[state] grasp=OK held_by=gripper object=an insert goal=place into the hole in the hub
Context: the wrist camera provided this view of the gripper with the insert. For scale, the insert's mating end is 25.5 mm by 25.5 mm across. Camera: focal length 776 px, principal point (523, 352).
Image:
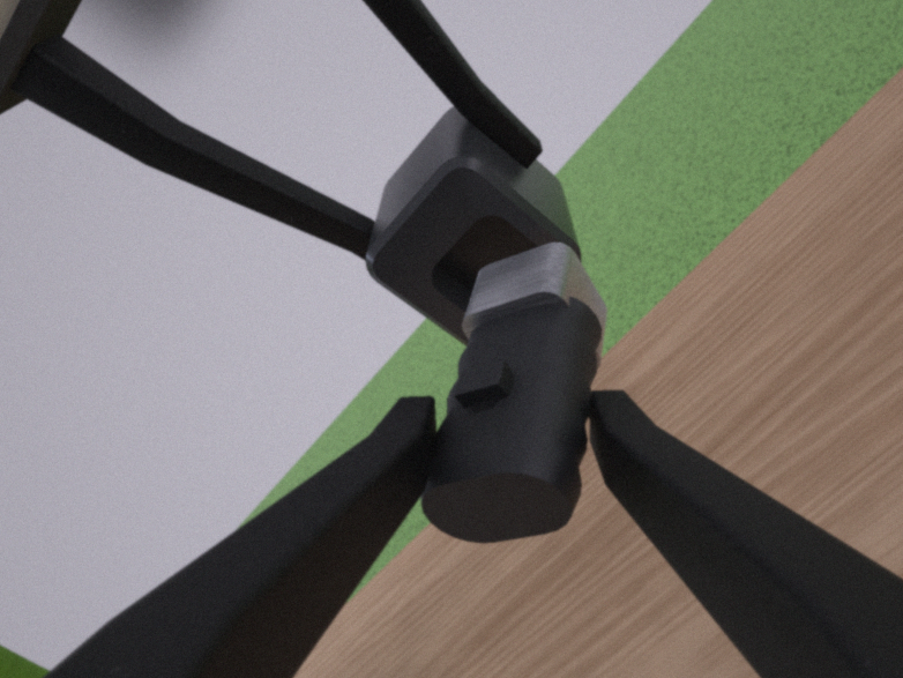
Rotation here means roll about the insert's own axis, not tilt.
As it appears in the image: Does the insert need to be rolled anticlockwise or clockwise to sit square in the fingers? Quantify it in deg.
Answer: clockwise, 28°

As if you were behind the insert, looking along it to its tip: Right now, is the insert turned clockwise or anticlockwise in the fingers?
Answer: anticlockwise

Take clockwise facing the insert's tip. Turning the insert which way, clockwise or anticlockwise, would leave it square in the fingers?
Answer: anticlockwise
